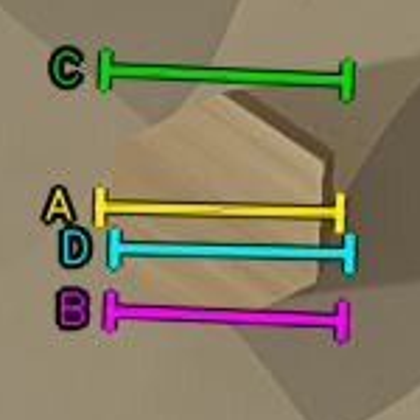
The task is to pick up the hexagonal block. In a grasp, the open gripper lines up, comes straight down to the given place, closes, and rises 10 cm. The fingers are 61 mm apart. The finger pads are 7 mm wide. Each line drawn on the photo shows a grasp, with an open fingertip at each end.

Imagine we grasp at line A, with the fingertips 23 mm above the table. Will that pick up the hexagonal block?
Yes.
